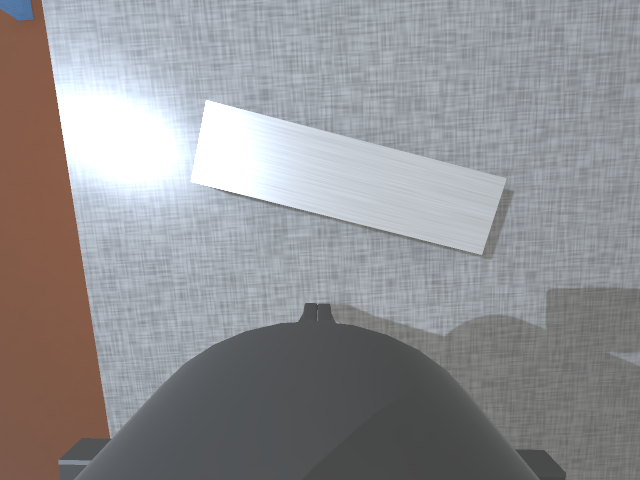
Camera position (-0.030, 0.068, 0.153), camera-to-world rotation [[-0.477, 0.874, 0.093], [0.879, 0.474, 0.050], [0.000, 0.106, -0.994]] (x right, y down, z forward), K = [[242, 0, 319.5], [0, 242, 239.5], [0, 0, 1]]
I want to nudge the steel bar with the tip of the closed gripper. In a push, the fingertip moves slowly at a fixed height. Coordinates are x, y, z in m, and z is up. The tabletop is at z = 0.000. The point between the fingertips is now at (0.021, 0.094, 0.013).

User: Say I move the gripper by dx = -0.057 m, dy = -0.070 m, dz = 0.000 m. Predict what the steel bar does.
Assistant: It slides, and turns clockwise by about 15° (seen from above).

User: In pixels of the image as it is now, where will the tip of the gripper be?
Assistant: (255, 167)

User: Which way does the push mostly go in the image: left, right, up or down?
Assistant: up

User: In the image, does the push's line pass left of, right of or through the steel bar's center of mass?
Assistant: Left of it

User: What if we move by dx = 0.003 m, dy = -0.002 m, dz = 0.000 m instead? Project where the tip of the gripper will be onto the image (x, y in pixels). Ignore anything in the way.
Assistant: (312, 312)

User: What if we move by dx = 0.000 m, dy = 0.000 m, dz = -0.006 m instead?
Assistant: (317, 306)
